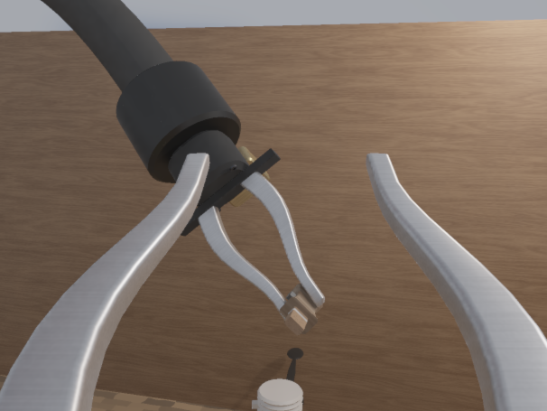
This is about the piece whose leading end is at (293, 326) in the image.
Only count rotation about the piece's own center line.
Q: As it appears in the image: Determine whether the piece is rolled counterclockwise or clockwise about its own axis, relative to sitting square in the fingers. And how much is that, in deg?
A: counterclockwise, 8.2°
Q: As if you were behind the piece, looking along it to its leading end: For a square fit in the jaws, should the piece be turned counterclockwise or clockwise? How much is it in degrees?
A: counterclockwise, 8.2°
